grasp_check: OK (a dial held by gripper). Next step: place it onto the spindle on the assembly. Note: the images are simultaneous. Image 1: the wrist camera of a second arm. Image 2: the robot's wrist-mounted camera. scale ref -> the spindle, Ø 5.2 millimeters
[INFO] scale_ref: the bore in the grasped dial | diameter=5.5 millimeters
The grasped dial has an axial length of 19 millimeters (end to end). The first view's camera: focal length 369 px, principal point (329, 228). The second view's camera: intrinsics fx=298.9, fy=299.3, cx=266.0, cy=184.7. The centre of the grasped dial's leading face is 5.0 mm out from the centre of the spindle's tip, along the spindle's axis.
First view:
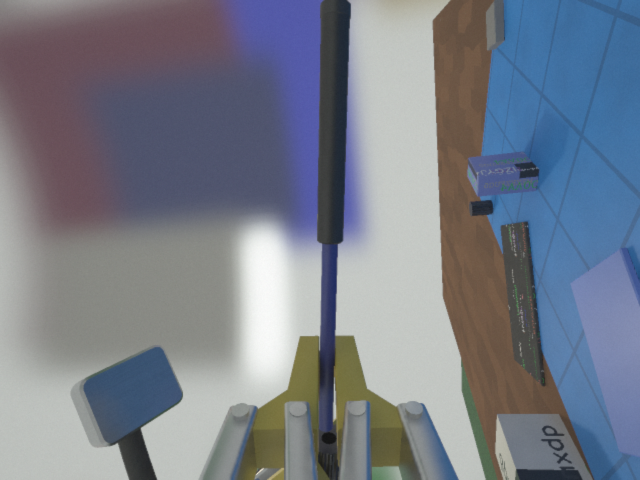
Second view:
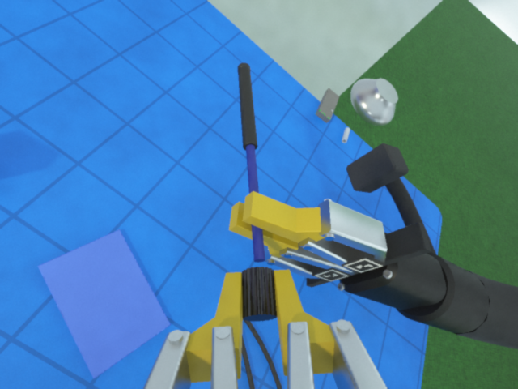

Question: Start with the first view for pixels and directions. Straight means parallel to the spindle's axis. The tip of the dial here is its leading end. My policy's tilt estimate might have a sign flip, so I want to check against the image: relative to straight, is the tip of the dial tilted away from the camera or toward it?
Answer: The tip is tilted toward the camera.
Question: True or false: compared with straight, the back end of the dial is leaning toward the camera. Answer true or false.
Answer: false
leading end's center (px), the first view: (329, 438)
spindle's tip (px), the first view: (325, 426)
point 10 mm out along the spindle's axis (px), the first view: (325, 451)
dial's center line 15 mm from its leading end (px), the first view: (327, 472)
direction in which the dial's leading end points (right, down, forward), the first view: [0.05, -0.97, -0.23]
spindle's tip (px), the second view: (259, 260)
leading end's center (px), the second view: (257, 272)
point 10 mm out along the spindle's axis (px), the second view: (261, 282)
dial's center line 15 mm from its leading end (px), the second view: (259, 307)
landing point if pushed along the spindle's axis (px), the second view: (257, 261)
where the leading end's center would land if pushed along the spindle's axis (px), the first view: (329, 425)
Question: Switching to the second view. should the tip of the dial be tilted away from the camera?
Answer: no
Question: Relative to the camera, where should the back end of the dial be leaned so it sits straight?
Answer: Away from the camera
